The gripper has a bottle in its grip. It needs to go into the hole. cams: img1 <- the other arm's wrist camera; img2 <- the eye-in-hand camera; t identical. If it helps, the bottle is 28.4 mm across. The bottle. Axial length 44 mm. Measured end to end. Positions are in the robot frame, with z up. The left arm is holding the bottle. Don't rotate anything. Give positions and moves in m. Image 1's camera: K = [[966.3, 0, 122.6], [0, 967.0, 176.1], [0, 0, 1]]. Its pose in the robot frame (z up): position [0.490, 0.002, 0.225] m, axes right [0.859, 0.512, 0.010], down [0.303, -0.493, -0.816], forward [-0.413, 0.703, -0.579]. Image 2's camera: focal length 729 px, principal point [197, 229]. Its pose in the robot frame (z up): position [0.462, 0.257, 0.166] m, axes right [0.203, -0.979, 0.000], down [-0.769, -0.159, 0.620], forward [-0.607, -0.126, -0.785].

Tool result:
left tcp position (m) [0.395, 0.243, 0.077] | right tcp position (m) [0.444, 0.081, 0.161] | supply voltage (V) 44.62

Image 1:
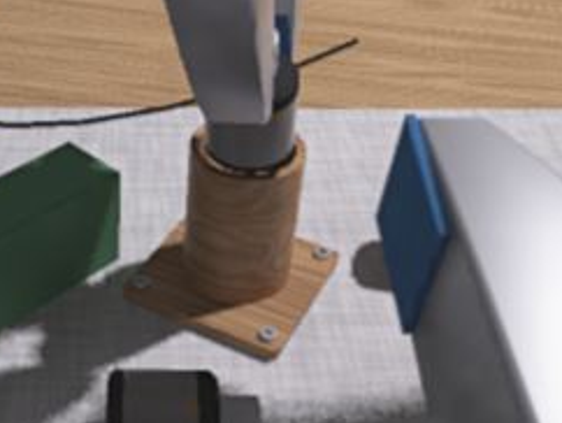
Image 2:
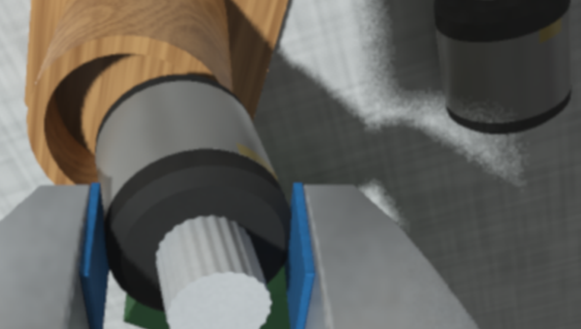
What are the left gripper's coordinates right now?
[0.395, 0.243, 0.077]
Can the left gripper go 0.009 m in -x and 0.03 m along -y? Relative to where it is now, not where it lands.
[-0.009, -0.030, 0.000]
